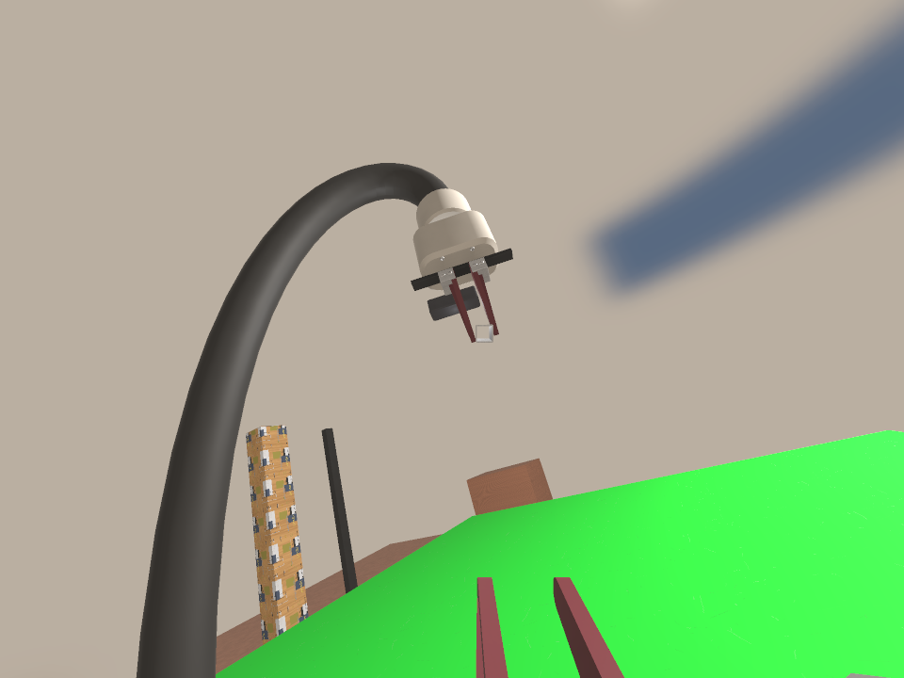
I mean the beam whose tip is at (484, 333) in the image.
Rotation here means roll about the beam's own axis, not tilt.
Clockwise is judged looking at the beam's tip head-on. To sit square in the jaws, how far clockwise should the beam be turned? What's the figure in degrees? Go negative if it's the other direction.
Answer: -17
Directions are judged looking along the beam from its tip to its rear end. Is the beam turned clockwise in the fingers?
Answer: yes
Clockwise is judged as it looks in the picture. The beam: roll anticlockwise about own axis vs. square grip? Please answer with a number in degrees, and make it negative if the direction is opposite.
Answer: -17
